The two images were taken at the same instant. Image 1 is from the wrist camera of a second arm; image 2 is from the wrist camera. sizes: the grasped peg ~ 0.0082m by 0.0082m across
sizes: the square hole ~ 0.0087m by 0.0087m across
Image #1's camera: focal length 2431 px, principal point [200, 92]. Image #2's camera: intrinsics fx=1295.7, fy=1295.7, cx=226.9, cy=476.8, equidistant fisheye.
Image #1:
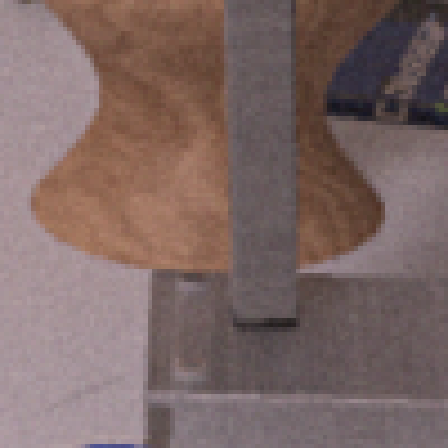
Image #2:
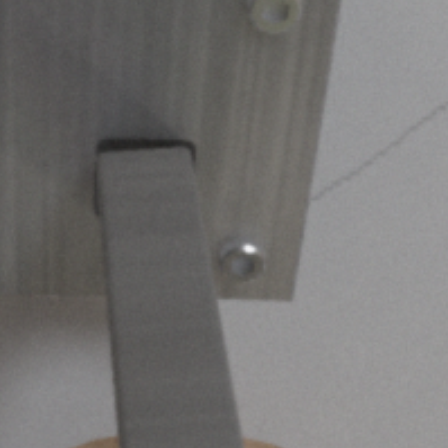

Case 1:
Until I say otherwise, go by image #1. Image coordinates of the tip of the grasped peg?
[265, 305]

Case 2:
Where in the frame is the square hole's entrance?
[264, 314]

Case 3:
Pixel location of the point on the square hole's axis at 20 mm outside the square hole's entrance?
[270, 170]

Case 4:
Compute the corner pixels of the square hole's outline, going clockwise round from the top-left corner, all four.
[230, 299], [297, 301], [299, 330], [231, 328]

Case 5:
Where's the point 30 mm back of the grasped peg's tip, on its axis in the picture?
[260, 87]

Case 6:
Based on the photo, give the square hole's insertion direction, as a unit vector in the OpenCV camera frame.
[-0.03, 0.94, 0.34]

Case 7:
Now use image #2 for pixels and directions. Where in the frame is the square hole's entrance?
[144, 180]

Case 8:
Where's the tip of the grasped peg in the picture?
[144, 188]

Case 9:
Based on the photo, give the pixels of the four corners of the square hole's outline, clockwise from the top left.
[95, 137], [197, 140], [189, 220], [93, 218]

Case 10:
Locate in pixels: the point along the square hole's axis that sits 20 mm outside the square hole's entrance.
[148, 329]

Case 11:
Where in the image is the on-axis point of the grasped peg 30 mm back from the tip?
[176, 433]

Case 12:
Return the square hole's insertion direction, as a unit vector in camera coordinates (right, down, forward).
[-0.06, -0.74, 0.67]

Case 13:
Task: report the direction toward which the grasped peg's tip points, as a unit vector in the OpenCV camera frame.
[-0.12, -0.74, 0.67]

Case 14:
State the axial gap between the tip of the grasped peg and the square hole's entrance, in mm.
1 mm

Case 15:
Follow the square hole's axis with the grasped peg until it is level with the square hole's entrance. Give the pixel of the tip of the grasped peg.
[144, 180]

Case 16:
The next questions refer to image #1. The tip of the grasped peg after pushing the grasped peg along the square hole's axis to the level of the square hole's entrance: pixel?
[264, 314]

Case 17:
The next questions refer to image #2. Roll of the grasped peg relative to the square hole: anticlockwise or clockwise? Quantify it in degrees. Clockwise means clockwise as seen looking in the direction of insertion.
anticlockwise, 4.5°

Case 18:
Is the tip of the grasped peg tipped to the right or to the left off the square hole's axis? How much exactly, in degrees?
left, 3.3°

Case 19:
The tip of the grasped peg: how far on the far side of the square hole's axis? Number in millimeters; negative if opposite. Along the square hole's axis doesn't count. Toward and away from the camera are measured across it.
0
